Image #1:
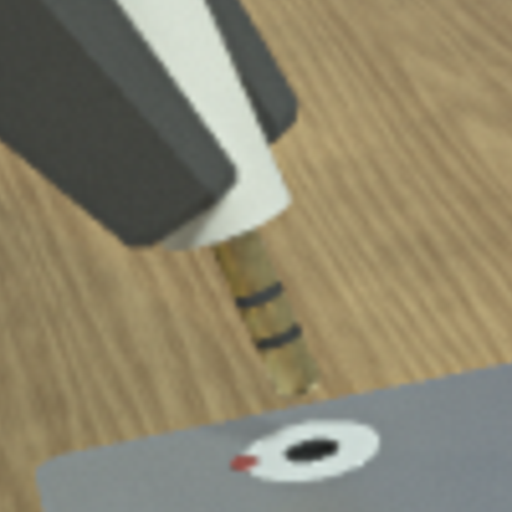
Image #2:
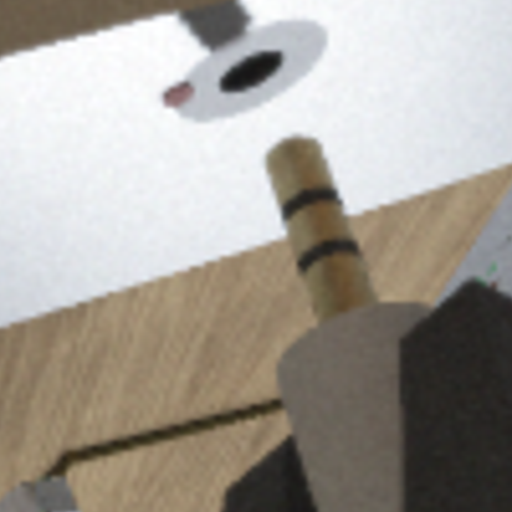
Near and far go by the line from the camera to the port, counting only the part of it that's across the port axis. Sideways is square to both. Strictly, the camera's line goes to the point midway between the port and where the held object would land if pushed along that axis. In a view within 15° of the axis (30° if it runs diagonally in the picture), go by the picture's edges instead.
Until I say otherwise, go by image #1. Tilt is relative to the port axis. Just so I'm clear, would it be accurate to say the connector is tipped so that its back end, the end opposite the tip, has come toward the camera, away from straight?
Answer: No

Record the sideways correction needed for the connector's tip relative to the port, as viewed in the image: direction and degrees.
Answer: Left, 13°
